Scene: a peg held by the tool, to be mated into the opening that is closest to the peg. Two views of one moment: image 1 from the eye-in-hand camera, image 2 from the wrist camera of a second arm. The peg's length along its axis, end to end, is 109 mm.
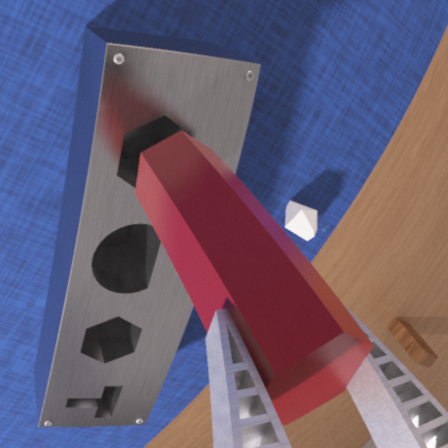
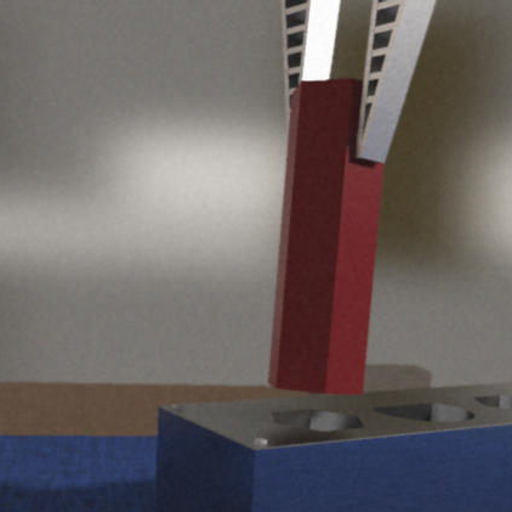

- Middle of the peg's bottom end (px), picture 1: (174, 171)
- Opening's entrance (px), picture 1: (156, 157)
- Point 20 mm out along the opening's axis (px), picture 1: (171, 177)
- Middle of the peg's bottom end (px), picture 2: (314, 388)
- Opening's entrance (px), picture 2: (316, 419)
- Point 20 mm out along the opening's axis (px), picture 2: (320, 366)
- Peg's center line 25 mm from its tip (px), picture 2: (320, 322)
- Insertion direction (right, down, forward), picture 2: [-0.04, 0.99, 0.15]
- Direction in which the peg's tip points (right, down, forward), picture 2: [-0.08, 0.99, 0.07]
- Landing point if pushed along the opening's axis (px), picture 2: (312, 416)
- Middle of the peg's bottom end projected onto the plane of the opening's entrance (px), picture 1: (166, 161)

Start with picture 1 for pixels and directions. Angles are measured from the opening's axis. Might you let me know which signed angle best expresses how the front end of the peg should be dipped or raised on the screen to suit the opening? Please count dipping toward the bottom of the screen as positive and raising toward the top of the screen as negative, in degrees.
+4°

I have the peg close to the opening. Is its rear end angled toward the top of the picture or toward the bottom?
Bottom

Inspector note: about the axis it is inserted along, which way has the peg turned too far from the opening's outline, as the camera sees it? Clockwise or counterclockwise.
counterclockwise

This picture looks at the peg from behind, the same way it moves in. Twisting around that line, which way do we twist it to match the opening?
Clockwise.

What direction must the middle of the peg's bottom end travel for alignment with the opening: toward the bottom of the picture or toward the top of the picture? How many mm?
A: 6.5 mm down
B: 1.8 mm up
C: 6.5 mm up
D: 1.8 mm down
B

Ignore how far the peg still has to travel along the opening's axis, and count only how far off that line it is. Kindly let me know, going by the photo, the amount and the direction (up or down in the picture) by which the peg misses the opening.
Down, 1.8 mm

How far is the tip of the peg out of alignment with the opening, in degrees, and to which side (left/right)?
3 degrees, left

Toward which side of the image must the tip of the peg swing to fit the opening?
Right

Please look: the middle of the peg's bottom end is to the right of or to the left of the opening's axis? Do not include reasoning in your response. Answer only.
Right
